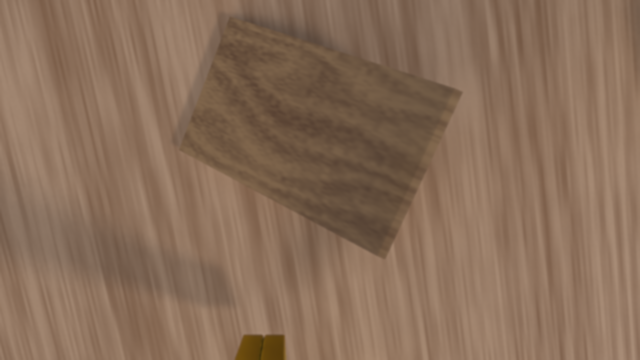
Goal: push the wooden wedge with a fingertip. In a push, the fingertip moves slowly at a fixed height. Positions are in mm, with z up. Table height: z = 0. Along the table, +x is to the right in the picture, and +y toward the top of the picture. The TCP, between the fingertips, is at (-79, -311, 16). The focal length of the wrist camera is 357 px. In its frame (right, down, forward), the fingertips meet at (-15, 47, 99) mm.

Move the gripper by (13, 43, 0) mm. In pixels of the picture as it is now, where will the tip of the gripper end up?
(311, 197)

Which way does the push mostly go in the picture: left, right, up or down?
up

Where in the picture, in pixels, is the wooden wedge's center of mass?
(329, 138)

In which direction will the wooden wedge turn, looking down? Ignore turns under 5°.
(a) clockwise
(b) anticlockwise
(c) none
c

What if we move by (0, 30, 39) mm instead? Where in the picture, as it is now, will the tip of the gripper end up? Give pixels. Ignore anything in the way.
(224, 314)

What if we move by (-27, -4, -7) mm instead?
(180, 347)

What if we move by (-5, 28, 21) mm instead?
(224, 283)
